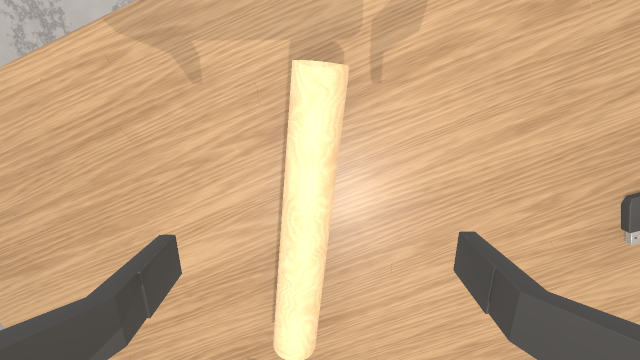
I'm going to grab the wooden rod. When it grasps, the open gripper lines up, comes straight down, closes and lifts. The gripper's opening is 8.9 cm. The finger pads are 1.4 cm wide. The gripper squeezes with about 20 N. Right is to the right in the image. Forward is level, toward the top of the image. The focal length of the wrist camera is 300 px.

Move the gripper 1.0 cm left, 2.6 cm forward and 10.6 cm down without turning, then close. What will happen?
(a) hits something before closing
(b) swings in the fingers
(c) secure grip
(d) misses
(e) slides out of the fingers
c

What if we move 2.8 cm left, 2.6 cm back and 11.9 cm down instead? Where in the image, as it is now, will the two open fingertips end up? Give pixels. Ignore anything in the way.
[217, 196] and [340, 195]

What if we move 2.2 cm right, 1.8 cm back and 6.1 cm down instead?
[274, 222] and [440, 220]

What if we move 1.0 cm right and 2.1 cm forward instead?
[202, 191] and [498, 188]

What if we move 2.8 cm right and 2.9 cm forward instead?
[262, 166] and [564, 163]

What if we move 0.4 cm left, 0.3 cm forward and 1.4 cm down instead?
[184, 227] and [430, 224]

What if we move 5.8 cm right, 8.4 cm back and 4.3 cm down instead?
[342, 346] and [505, 344]

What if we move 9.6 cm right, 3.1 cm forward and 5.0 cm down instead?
[431, 133] and [627, 131]

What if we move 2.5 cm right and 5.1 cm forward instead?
[246, 87] and [574, 85]
